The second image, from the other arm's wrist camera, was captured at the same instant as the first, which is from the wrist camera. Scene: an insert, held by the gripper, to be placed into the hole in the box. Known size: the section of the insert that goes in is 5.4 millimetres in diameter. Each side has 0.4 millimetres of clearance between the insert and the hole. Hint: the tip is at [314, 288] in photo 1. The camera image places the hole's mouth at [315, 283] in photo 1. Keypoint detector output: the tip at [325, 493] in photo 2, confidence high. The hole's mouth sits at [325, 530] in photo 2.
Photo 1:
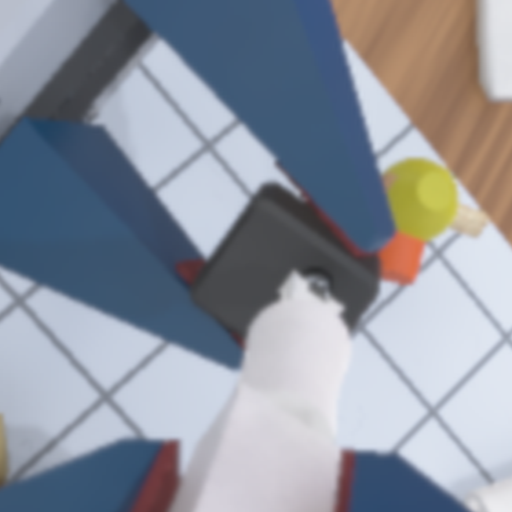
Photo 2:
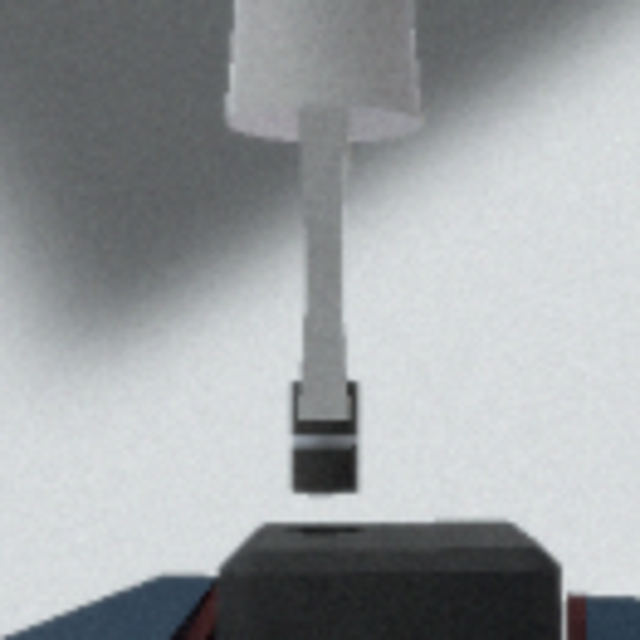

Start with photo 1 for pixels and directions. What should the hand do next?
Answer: It's lined up and straight, so guide it straight in.
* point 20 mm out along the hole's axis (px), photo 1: [305, 321]
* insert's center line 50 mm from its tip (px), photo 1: [283, 406]
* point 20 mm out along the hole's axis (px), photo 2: [325, 275]
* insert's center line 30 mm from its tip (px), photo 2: [324, 110]
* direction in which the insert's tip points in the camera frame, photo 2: [0.00, 1.00, -0.01]
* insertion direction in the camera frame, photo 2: [0.00, 1.00, -0.01]
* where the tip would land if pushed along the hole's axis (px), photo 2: [325, 530]
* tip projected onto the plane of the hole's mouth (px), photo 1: [315, 283]
